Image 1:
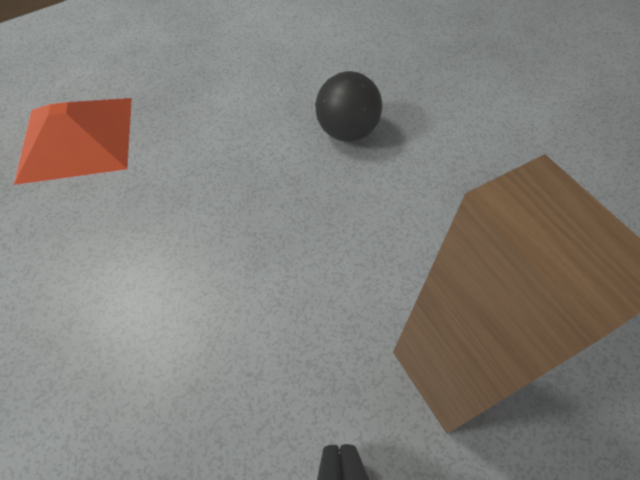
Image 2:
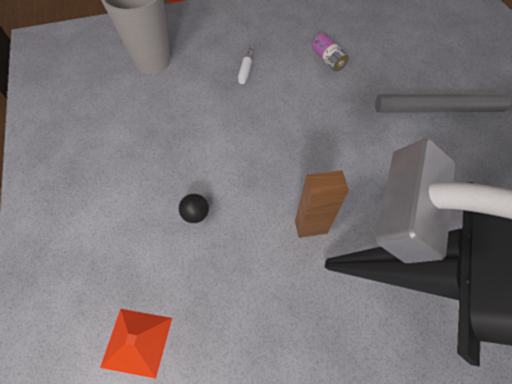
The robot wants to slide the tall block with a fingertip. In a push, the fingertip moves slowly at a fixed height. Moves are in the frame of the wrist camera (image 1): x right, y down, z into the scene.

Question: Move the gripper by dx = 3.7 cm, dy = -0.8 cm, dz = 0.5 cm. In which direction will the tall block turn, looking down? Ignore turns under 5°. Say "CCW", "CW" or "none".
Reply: CCW

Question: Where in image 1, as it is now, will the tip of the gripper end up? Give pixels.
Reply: (459, 419)

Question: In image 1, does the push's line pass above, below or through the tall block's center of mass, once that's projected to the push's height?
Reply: Below it

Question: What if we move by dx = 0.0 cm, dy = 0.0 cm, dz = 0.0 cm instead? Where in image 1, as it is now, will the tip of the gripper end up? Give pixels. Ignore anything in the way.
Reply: (339, 451)
